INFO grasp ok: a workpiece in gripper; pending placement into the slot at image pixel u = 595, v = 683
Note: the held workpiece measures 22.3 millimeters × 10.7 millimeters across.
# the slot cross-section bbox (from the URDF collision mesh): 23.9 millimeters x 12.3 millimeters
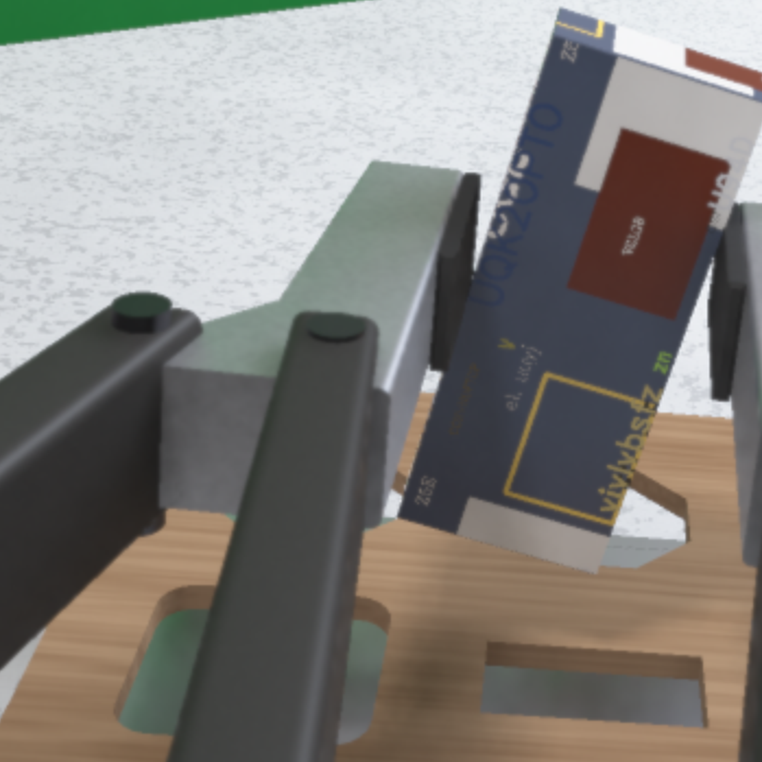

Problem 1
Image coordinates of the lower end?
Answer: (501, 520)

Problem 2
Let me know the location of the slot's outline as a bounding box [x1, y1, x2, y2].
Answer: [480, 641, 708, 728]

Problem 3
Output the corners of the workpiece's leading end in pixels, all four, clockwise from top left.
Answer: (410, 467), (599, 522), (595, 575), (395, 518)

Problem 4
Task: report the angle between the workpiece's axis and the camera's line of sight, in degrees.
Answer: 58°

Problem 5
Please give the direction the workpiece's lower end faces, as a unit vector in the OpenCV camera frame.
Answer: [-0.32, 0.90, 0.30]

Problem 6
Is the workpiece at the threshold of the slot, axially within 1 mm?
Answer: no

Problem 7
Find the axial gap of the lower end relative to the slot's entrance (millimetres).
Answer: 12.8 mm

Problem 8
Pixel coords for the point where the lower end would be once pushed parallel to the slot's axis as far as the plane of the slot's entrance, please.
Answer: (491, 620)

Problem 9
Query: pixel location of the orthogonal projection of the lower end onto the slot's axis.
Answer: (607, 580)

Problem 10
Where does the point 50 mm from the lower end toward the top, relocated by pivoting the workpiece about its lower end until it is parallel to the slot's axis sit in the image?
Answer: (544, 89)

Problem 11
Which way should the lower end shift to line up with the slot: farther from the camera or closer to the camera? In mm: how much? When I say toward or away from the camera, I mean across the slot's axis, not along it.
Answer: closer, 9.6 mm

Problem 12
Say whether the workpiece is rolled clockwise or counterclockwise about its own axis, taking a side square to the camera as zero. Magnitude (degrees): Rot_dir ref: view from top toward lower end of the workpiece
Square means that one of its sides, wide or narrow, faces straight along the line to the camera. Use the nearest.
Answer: counterclockwise, 5°

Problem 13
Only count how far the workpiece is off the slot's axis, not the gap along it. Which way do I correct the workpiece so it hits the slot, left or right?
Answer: right

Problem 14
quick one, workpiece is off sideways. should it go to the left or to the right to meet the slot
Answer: to the right

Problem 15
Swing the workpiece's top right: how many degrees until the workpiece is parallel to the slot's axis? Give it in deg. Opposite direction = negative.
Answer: -12

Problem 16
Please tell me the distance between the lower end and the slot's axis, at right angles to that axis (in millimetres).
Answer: 15.4 mm
